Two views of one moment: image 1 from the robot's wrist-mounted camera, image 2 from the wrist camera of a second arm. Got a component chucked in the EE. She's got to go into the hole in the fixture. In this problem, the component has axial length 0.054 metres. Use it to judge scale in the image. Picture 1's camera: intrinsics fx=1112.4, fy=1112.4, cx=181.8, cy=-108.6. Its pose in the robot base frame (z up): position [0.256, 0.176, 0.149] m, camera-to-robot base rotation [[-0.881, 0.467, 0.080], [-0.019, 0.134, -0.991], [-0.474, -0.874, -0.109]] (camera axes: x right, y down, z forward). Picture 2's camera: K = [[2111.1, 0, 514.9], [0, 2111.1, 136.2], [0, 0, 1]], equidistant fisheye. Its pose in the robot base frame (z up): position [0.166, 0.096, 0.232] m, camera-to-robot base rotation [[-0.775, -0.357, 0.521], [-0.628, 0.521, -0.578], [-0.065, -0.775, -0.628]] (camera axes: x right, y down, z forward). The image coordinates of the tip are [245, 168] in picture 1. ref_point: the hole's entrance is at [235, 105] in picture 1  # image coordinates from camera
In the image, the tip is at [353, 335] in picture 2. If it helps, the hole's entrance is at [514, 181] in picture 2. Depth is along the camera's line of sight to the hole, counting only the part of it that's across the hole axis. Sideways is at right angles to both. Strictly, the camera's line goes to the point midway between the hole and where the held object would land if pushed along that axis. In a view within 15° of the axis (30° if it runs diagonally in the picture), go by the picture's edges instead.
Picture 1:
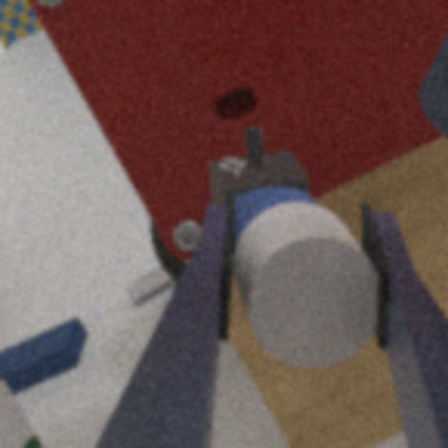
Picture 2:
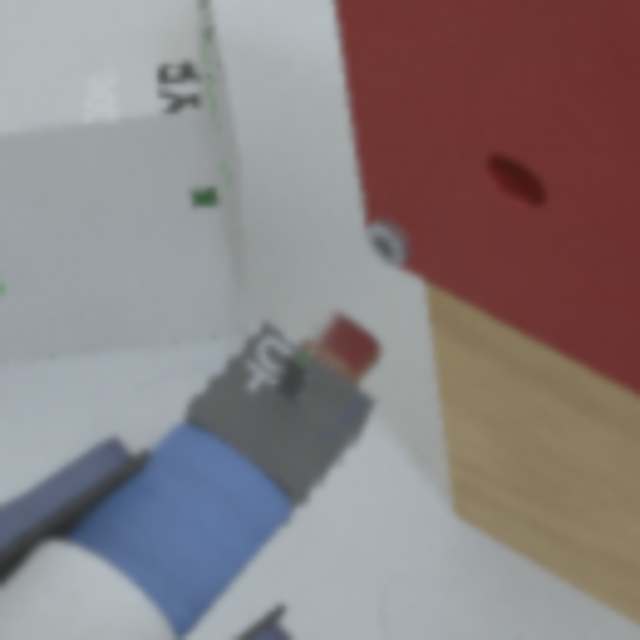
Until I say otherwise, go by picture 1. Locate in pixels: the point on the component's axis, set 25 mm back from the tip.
[272, 219]

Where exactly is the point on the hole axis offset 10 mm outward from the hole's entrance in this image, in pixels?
[236, 122]

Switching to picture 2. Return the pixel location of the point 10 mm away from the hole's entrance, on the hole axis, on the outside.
[454, 231]

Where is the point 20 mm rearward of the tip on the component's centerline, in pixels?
[240, 461]

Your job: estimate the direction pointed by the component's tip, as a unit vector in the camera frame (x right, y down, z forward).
[0.51, -0.56, 0.65]

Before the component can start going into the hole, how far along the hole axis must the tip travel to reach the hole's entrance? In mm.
26 mm

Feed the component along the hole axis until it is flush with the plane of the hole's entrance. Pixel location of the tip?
[516, 199]

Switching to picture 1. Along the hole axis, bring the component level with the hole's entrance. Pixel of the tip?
[242, 116]

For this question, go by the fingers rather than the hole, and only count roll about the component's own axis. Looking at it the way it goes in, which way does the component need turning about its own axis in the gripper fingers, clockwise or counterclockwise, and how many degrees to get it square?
7° clockwise

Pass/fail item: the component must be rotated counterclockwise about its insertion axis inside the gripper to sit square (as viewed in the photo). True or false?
False

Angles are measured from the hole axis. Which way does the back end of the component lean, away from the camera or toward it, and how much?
Toward the camera, 4 degrees.

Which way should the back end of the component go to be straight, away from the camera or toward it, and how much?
Away from the camera, 4 degrees.

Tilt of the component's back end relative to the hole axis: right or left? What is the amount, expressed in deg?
8° right

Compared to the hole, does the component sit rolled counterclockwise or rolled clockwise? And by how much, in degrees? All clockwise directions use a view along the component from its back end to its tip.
22° clockwise

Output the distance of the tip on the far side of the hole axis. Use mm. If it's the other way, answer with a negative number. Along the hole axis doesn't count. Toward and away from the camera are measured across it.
2

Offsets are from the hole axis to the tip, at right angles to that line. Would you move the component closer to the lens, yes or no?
Yes
